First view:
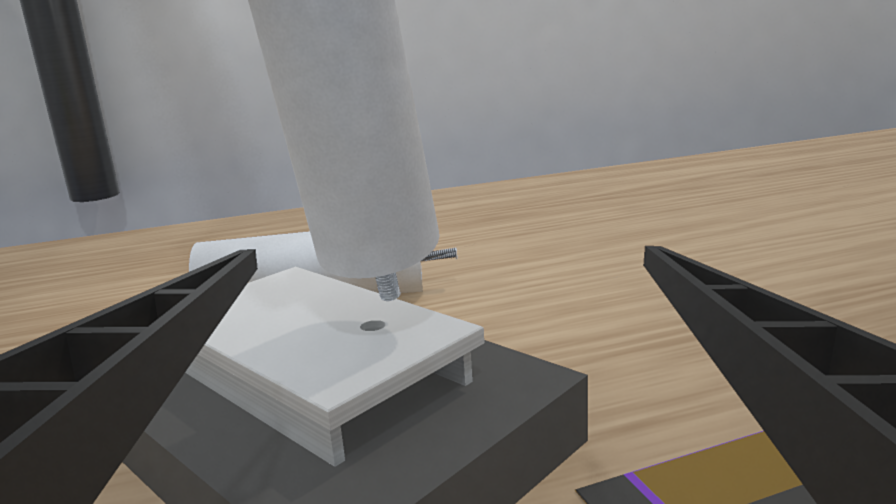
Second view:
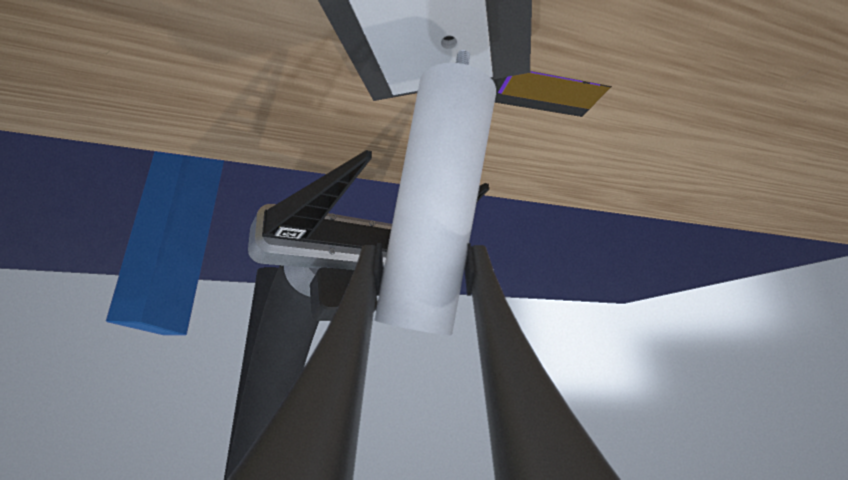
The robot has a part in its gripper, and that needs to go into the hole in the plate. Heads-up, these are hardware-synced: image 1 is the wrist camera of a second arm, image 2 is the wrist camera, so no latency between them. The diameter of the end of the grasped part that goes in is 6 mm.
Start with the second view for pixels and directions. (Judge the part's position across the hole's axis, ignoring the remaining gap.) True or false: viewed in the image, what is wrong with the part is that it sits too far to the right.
True

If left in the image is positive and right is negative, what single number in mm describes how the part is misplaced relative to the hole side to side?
-6 mm

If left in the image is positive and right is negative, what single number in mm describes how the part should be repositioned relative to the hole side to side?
+6 mm

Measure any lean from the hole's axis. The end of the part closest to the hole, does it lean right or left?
It leans right.

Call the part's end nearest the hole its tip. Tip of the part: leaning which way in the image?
Right

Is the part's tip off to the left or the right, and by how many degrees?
The right, 11°

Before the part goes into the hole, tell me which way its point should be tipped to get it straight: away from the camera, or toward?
Away

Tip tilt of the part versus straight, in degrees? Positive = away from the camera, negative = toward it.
-7°

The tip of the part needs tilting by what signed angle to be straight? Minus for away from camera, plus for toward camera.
-7°
